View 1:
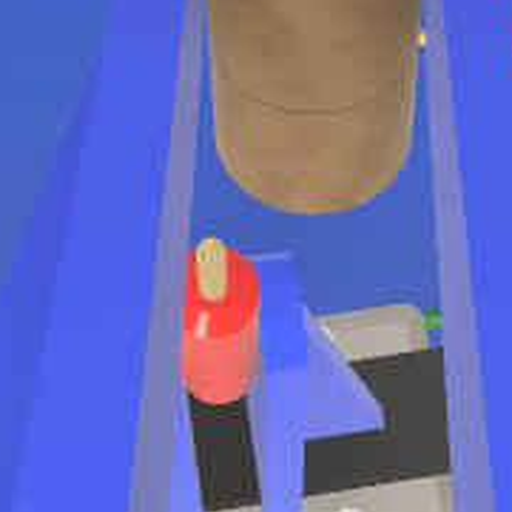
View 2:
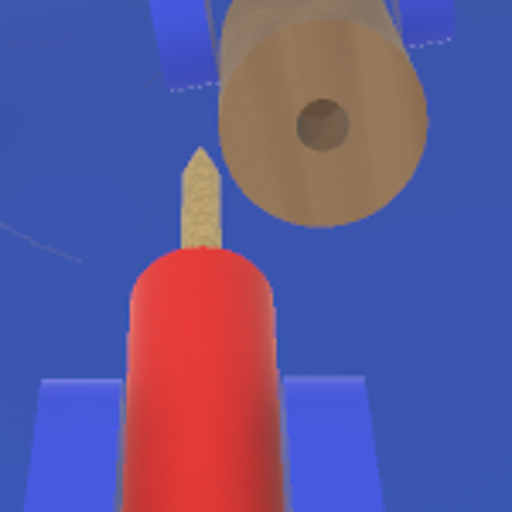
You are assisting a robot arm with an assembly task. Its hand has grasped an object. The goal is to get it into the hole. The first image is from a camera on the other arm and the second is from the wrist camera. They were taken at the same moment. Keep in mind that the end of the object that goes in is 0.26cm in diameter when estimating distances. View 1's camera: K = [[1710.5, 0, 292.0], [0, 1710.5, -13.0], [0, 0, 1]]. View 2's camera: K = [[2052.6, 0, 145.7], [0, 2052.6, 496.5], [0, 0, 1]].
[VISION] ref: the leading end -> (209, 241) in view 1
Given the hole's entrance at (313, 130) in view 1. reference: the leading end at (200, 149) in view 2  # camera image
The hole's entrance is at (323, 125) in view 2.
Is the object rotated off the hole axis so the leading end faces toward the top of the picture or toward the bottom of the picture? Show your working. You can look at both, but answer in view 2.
Leading end at (200, 149)
30 mm back along its center line: (202, 413)
If it were straight, that would be at (193, 269)
The difference has a component of 152.0 px toward the bottom of the picture
At about 16.95 px/mm, that's 152.0 / 16.95 = 9.0 mm
Its tail end leans asin(9.0 / 30) = 17° that way, so its leading end points toward the top of the picture
So: up
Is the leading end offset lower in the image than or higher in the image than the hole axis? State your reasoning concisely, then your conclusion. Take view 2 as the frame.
Leading end at (200, 149), hole at (323, 125)
Gap along the axis ≈ 12.5 mm
Pushed straight in, it lands at (202, 112)
Its miss has a component of 11.8 px toward the top of the picture
Scale that way ≈ 13.4 px/mm
Offset = 11.8 / 13.4 = 0.9 mm
So: higher
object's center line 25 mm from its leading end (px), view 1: (214, 304)
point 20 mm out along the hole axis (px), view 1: (312, 262)
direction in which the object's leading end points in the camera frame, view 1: [0.03, -0.38, -0.92]
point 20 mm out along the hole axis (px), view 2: (335, 189)
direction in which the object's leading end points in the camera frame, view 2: [0.02, -0.64, 0.77]
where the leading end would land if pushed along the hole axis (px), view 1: (202, 156)
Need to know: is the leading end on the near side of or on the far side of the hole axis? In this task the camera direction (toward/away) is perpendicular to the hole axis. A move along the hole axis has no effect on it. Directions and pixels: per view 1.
near side
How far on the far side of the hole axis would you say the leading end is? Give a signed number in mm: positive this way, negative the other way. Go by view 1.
-2.1
